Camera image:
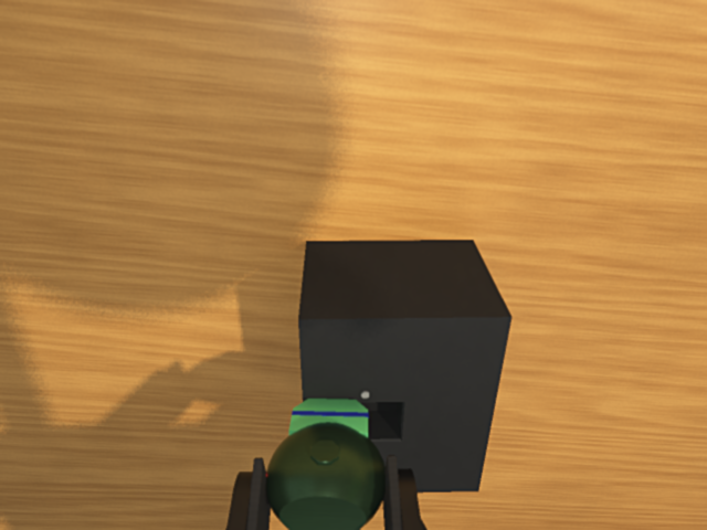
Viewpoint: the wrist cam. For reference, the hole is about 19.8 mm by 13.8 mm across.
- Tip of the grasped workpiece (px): [332, 411]
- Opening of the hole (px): [364, 422]
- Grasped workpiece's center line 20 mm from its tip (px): [326, 471]
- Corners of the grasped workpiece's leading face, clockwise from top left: [308, 398], [355, 399], [355, 423], [309, 422]
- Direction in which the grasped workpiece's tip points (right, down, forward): [0.03, -0.43, 0.90]
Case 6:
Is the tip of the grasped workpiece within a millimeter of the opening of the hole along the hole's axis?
Yes
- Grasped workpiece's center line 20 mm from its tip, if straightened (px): [332, 476]
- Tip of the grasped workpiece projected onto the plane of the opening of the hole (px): [332, 409]
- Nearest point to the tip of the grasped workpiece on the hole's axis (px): [364, 425]
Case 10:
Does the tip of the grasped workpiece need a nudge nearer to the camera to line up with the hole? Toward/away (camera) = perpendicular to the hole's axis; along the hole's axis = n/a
No
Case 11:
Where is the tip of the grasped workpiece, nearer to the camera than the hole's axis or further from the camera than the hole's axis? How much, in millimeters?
5.4 mm nearer
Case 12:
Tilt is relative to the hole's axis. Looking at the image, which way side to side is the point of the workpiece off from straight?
Right
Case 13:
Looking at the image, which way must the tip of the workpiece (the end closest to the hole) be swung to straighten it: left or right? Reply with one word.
left
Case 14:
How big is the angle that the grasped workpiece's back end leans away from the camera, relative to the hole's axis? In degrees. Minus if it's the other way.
-5
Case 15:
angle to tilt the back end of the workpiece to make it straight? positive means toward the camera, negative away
-5°
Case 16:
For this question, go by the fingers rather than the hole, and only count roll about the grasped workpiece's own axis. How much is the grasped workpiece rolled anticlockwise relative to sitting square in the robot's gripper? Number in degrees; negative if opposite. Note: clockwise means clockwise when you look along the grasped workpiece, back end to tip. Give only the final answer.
0
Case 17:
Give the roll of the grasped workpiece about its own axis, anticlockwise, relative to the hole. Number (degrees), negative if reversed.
0
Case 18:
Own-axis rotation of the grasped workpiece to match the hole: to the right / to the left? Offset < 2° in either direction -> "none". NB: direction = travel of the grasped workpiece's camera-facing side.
none
